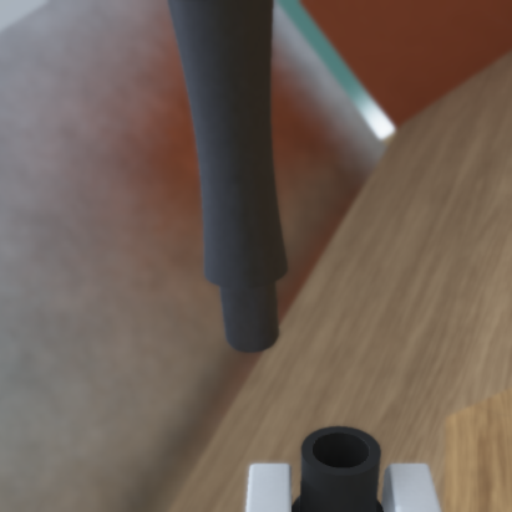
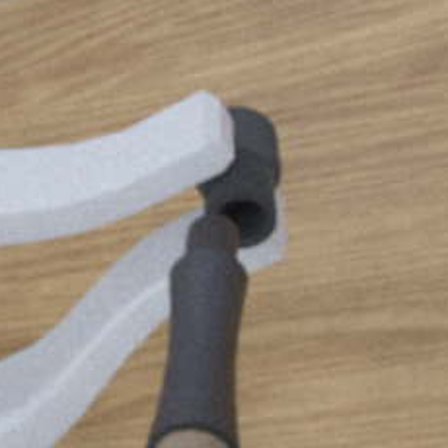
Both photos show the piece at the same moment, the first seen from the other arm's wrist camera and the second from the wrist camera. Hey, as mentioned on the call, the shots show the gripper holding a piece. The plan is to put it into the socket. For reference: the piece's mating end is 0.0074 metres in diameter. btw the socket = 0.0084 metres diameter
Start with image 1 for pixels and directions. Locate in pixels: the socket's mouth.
(340, 449)
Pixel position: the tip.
(252, 339)
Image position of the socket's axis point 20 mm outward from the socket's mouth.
(346, 329)
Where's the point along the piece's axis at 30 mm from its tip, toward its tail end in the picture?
(231, 107)
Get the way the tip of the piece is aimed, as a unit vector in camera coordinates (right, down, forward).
[0.04, 0.82, 0.57]
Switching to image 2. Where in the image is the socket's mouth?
(240, 220)
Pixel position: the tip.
(212, 232)
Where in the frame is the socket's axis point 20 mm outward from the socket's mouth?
(246, 304)
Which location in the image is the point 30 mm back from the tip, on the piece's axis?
(199, 386)
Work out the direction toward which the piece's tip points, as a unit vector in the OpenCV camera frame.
[0.12, -0.68, 0.72]
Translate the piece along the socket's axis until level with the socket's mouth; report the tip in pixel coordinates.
(210, 160)
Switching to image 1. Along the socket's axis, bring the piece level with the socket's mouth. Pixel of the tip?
(256, 443)
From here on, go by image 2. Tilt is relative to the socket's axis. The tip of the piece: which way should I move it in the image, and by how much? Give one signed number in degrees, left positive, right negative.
4.4°
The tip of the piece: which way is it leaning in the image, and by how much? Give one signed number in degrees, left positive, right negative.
-4.4°
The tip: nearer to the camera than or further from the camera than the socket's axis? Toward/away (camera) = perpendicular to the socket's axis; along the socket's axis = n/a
nearer
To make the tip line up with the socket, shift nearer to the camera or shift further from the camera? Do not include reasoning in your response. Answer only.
further
